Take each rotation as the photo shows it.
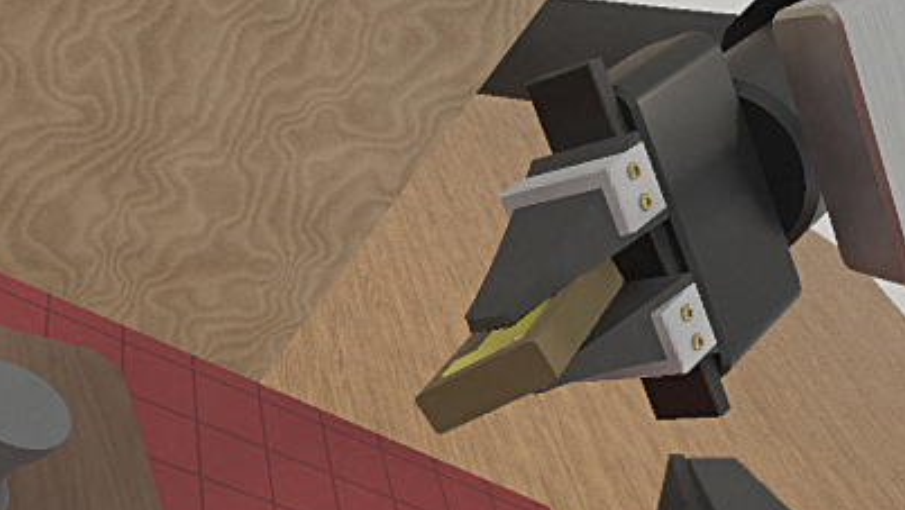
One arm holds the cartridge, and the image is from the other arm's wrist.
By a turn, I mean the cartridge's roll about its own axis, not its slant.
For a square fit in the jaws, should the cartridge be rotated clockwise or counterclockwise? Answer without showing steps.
clockwise
